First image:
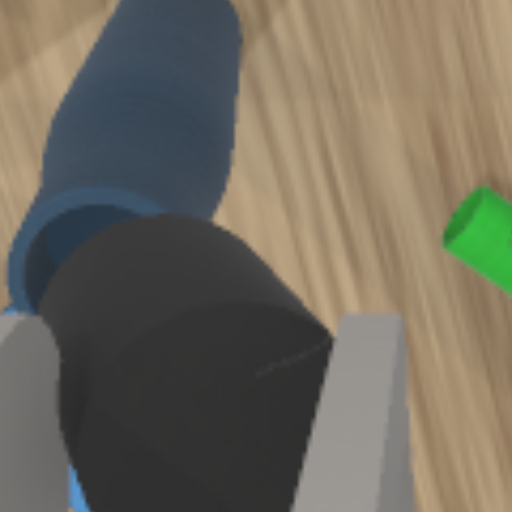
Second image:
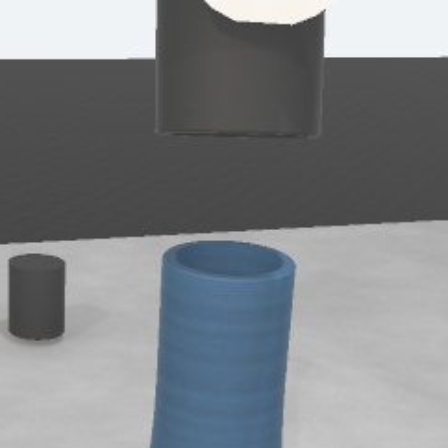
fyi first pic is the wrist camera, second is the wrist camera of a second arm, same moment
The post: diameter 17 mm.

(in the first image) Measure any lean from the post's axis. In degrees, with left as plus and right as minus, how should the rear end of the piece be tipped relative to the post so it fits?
+13°
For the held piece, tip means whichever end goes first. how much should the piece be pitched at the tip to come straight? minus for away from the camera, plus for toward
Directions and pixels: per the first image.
+5°
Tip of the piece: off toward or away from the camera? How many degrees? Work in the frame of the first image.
Away, 5°
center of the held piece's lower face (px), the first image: [161, 334]
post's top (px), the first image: [101, 277]
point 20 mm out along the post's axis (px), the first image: [78, 352]
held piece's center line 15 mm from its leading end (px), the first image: [197, 392]
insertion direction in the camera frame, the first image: [-0.12, -0.29, 0.95]
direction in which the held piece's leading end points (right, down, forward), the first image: [-0.36, -0.25, 0.90]
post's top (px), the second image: [229, 258]
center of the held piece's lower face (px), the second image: [237, 135]
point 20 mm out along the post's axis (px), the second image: [240, 96]
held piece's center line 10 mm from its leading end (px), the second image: [239, 51]
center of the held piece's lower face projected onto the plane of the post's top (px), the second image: [230, 245]
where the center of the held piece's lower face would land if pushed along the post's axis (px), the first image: [170, 283]
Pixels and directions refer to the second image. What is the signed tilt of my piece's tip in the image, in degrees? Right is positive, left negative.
3°
